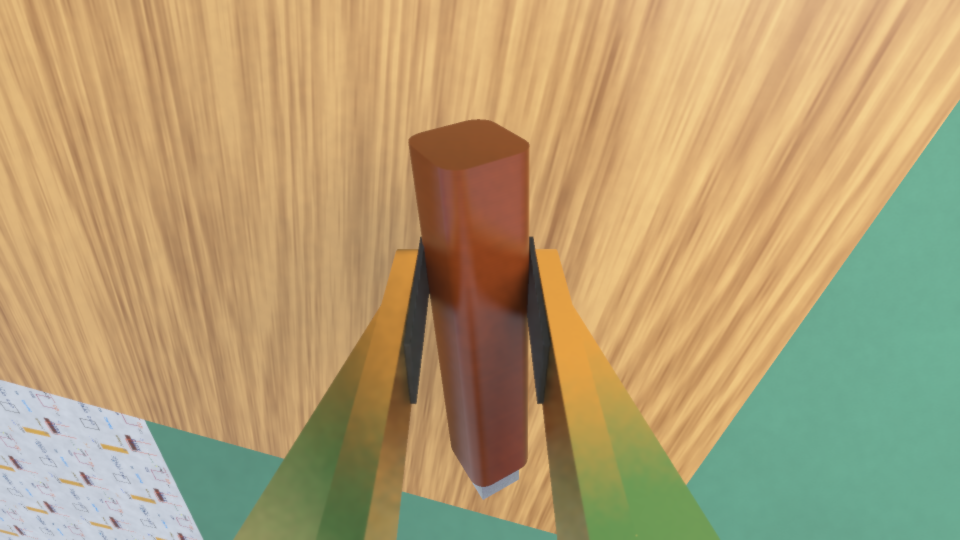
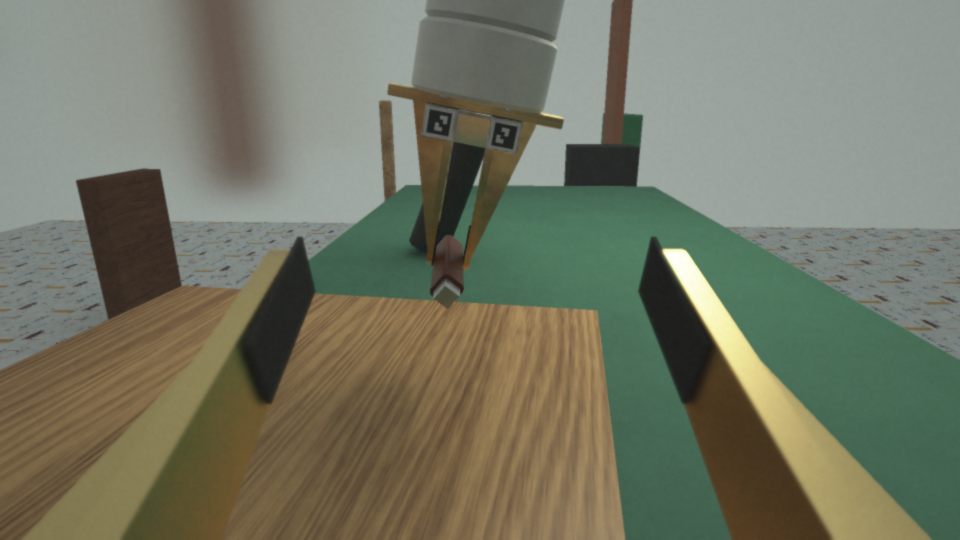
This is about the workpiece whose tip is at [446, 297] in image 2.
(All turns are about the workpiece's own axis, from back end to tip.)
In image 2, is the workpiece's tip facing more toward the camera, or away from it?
toward
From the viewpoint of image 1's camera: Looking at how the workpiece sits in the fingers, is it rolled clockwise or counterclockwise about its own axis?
counterclockwise
